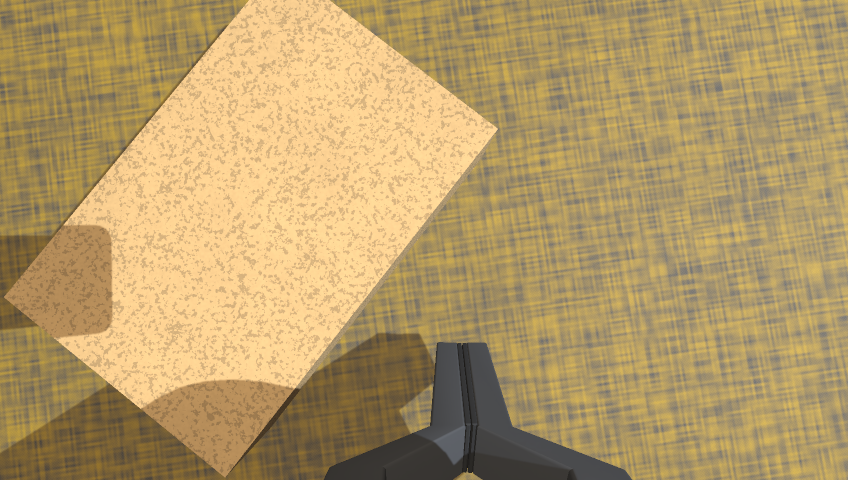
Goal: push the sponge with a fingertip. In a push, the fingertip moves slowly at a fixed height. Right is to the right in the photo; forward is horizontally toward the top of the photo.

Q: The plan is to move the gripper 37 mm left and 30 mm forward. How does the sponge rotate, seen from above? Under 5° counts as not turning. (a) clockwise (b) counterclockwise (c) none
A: c

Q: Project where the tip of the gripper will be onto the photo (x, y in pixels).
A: [322, 252]

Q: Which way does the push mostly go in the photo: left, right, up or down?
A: left

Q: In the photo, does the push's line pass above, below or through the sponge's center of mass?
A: Through it
